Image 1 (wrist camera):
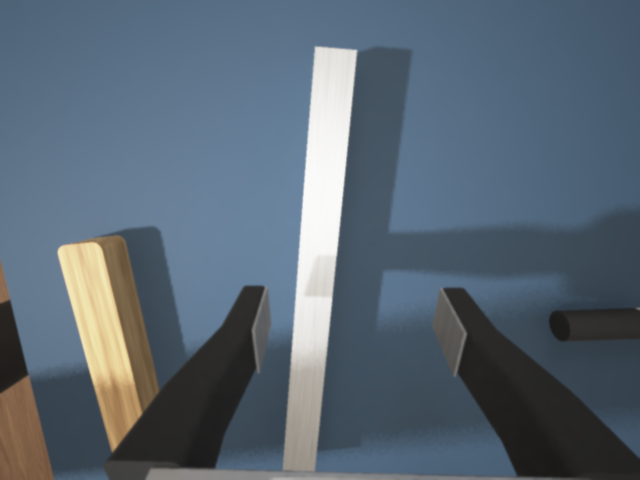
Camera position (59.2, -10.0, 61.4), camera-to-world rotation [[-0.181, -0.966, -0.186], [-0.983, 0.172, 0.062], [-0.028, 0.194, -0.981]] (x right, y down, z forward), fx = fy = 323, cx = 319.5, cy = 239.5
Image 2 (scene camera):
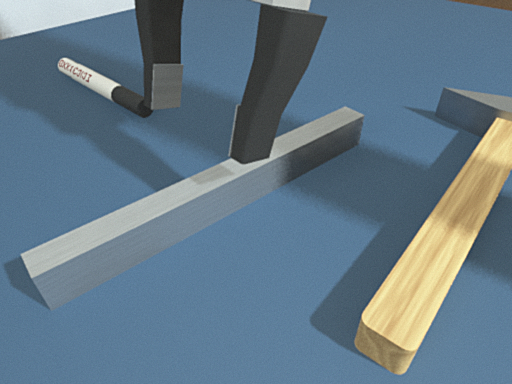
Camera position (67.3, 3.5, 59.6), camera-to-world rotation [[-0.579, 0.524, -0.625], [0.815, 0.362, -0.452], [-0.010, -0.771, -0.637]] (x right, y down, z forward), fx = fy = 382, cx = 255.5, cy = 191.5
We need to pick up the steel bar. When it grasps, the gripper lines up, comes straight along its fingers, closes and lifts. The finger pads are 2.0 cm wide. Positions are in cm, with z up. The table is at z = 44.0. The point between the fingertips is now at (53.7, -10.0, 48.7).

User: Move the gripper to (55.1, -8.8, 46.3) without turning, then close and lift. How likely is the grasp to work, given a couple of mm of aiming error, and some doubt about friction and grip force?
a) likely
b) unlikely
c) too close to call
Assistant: c
